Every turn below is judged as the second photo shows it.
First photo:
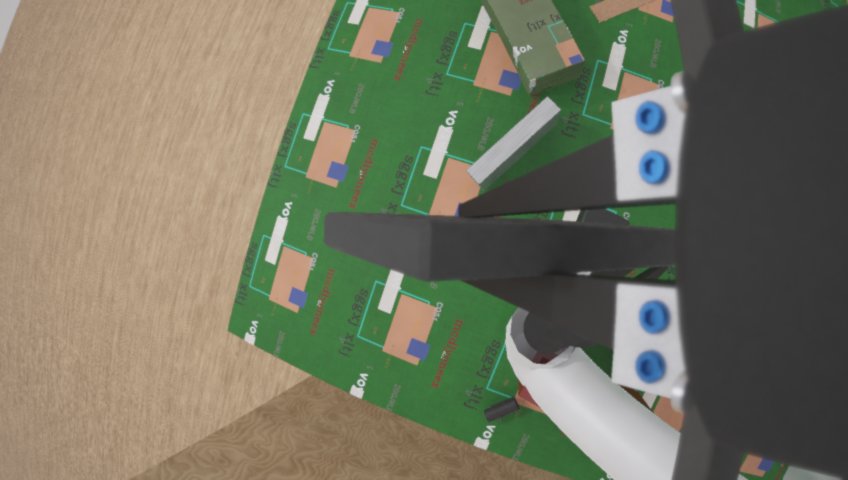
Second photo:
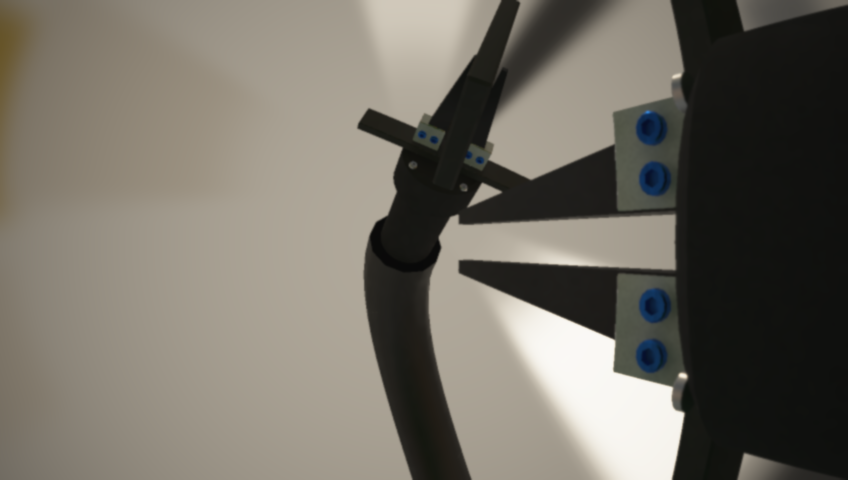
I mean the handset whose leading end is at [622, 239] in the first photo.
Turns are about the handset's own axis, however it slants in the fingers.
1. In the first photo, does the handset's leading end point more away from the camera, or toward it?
Away

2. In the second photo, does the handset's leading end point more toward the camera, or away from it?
Toward

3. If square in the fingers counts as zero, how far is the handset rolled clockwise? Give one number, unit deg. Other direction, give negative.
-5
